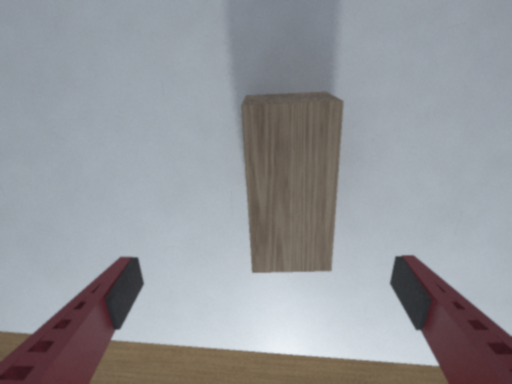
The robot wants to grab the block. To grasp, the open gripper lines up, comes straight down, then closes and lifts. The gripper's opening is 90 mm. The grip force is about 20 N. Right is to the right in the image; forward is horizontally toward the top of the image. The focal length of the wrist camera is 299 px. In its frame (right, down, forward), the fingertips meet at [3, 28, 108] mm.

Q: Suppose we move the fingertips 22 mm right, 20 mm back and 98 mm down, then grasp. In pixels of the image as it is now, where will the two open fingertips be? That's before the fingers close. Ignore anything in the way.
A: [230, 202] and [361, 200]

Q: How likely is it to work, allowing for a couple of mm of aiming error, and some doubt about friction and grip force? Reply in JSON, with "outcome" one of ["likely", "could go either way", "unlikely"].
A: {"outcome": "unlikely"}
